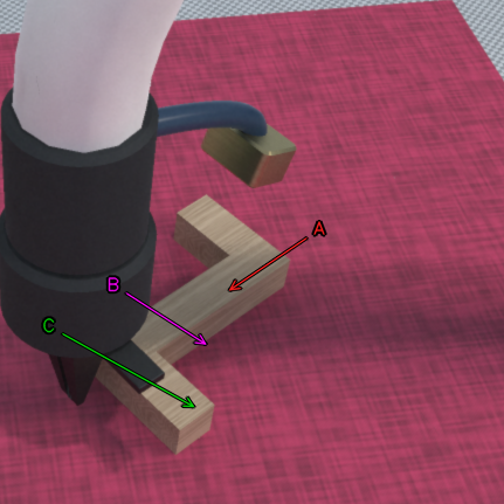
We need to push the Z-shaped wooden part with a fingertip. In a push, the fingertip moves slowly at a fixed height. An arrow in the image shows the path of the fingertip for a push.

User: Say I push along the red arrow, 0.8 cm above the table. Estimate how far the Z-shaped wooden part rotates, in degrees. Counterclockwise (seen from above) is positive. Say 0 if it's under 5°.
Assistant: 0
